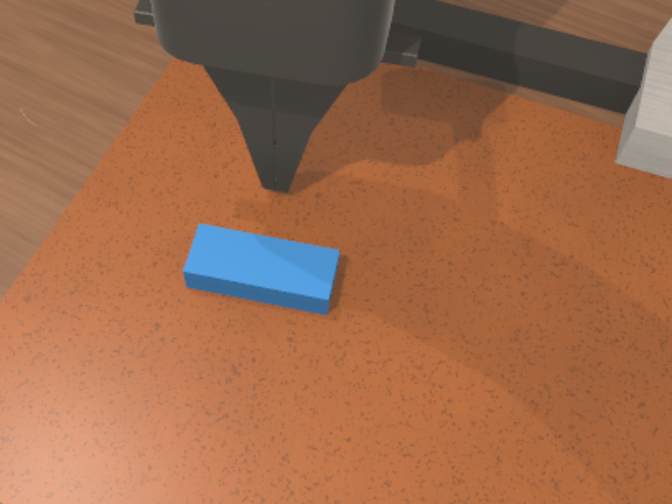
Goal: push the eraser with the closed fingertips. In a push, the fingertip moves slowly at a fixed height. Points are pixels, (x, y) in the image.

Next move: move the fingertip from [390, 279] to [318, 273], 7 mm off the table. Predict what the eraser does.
It slides along with almost no turn.
